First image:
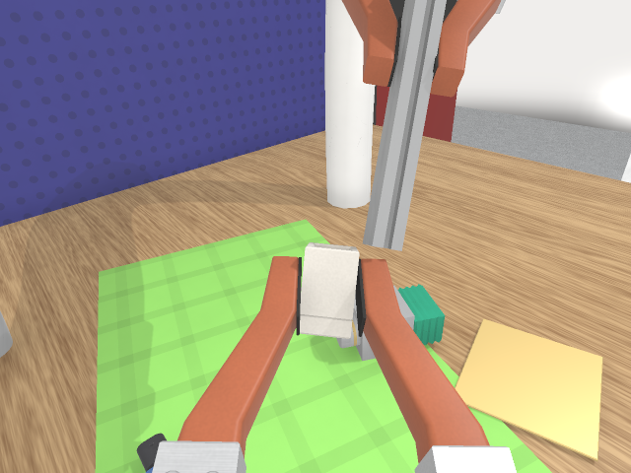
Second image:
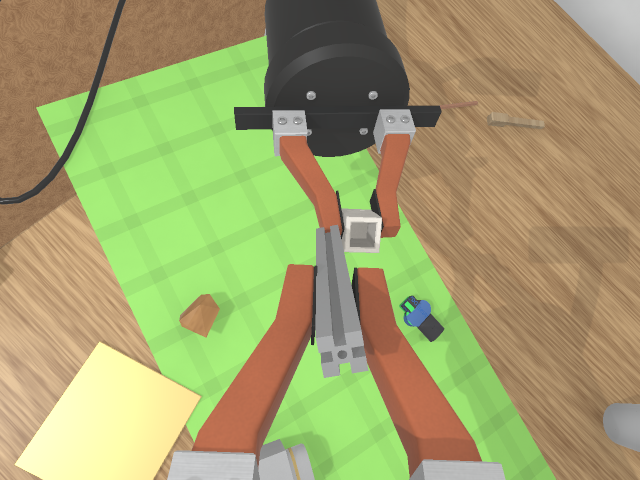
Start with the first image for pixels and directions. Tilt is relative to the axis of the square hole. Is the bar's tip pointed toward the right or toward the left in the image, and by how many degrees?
Toward the left, 3.9°
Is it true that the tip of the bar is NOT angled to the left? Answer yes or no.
no
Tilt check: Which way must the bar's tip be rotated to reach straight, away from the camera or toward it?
The tip must be rotated 3.2° away from the camera.
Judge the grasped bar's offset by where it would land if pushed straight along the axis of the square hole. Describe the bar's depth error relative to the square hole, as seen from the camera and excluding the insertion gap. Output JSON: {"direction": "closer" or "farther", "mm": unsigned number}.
{"direction": "farther", "mm": 2.1}
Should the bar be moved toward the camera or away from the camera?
toward the camera
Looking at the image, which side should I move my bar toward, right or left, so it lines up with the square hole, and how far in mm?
Left, 15.8 mm
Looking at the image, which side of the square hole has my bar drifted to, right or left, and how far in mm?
Right, 15.8 mm
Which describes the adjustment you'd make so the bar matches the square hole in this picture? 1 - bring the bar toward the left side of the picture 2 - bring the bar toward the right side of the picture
1
